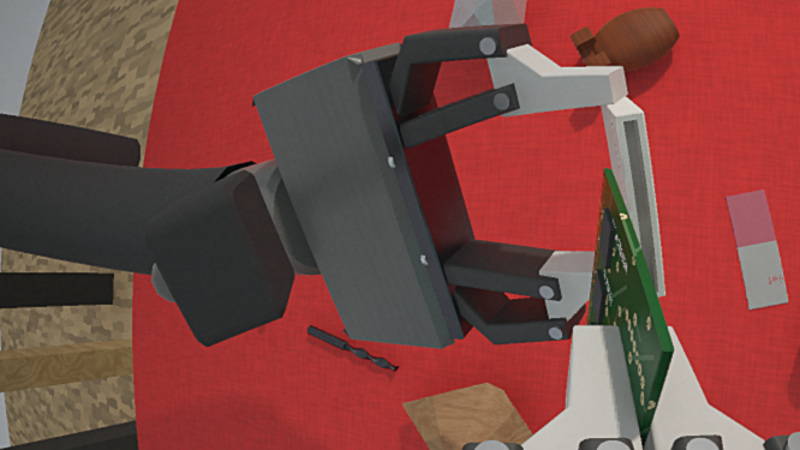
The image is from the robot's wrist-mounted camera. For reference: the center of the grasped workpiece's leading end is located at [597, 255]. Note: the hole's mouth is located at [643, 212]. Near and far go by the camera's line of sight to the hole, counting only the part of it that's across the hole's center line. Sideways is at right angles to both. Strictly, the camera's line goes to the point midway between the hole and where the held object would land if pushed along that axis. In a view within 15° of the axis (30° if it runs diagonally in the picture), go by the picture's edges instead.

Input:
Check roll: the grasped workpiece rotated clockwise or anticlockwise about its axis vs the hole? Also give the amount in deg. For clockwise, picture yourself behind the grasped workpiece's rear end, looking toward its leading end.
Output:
13° clockwise
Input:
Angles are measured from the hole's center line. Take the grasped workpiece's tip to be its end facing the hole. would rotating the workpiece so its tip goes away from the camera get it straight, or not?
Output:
yes
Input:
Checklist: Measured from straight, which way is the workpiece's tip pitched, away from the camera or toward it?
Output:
The tip is pitched 9° toward the camera.
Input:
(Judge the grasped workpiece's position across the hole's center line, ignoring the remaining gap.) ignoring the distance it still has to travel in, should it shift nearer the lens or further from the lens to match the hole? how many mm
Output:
nearer the lens, 2 mm
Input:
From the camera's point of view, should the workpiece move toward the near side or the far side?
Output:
Toward the near side.
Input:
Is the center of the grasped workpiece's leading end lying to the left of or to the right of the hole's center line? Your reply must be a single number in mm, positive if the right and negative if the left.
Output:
-13
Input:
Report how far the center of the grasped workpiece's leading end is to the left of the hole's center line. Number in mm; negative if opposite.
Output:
13
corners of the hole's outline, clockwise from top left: [623, 121], [637, 119], [658, 291], [646, 293]
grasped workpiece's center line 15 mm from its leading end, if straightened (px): [604, 288]
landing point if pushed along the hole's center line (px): [594, 239]
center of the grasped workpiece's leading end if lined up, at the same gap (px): [650, 226]
